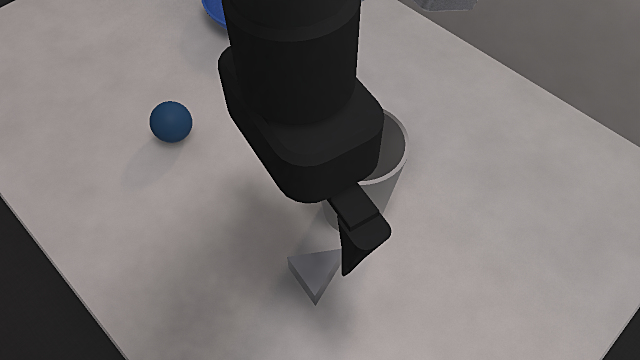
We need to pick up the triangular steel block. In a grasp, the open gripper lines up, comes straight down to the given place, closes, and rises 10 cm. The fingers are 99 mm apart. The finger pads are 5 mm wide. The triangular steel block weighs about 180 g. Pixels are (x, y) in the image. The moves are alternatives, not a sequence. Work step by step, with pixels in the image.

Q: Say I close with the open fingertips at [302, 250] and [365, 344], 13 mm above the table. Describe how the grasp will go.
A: Way in: clear.
The fingers overlap it by 11 mm from their tips.
Width at the pads: 28 mm
Once gripped, the pads press on it about 25° from head-on.
Weight: about 180 g
Center of mass: [315, 272], 1 mm horizontally from the middle of where it's gripped
The pads can hold that.
Answer: It's held firmly, and lifts cleanly.

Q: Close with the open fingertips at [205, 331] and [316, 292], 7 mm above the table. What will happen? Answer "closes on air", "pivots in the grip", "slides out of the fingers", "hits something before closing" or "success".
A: Way in: a finger hits the triangular steel block at [317, 282].
Answer: hits something before closing
